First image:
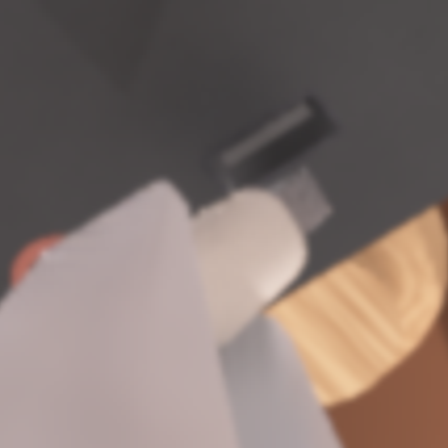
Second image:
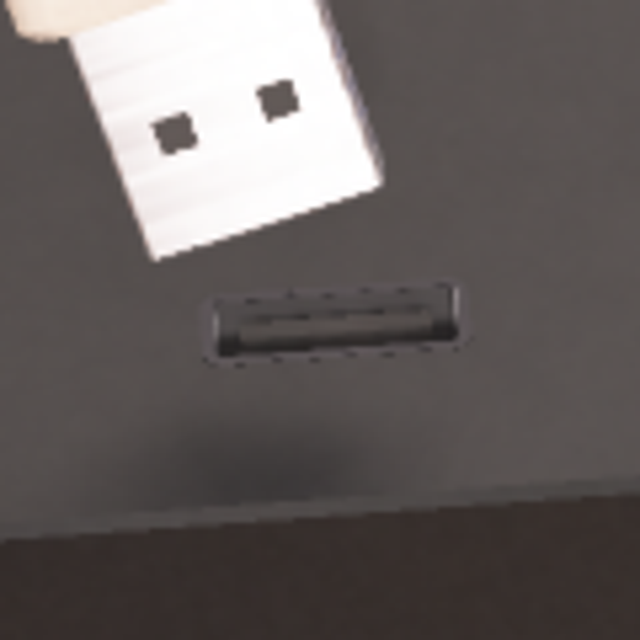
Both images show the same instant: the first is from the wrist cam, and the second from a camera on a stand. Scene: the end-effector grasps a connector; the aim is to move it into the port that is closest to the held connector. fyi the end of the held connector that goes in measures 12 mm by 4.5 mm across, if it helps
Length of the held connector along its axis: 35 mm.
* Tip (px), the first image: (267, 216)
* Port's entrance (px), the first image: (272, 145)
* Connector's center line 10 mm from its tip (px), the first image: (227, 250)
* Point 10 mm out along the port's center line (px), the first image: (281, 194)
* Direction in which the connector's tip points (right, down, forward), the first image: [0.39, -0.28, 0.88]
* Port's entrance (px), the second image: (335, 322)
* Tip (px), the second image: (269, 216)
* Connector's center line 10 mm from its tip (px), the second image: (198, 22)
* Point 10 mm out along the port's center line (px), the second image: (320, 154)
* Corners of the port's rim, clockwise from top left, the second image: (212, 303), (454, 286), (459, 340), (215, 358)
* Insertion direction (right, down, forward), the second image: [0.00, 0.71, 0.71]
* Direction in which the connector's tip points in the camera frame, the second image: [0.30, 0.86, 0.41]
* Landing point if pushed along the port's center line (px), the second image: (283, 350)
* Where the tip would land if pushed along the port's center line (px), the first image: (260, 176)

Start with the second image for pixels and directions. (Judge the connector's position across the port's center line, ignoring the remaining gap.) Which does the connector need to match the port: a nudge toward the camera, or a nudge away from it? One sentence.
It needs a nudge away from the camera.

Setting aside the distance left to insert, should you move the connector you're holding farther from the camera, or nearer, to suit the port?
Farther

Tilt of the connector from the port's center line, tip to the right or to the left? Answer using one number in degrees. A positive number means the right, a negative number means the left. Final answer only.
15

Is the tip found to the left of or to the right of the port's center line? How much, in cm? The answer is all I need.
0.27 cm left

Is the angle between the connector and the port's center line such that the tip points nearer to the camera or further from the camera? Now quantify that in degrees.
22° nearer
